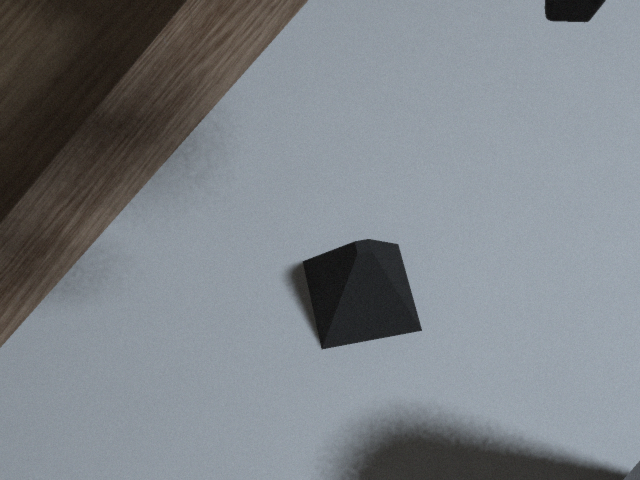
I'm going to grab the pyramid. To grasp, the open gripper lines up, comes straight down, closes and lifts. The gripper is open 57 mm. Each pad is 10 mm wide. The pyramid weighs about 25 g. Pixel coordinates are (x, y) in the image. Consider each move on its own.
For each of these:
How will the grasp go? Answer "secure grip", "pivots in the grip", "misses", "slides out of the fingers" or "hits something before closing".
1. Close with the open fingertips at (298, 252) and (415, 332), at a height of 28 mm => slides out of the fingers
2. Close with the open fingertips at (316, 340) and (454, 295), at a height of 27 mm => misses
